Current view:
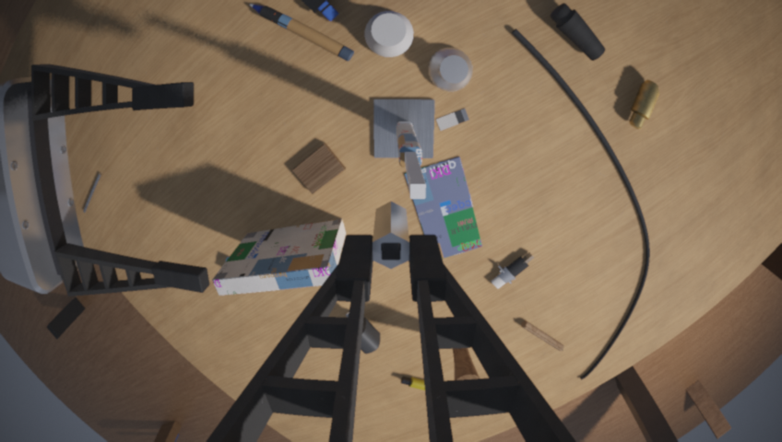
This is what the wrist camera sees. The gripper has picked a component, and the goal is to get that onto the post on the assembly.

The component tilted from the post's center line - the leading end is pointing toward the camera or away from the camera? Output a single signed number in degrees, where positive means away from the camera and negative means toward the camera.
0
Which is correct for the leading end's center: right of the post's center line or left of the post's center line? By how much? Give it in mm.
Left, 12.1 mm
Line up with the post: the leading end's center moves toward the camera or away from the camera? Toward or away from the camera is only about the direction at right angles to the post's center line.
Toward
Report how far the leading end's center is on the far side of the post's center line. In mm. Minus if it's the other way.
9.4
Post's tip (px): (417, 191)
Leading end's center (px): (391, 216)
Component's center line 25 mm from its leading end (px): (391, 245)
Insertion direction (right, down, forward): [0.00, -0.41, 0.91]
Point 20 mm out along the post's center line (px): (421, 210)
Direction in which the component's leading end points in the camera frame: [0.00, -0.41, 0.91]
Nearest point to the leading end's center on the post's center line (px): (418, 192)
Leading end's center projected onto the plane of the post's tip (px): (391, 215)
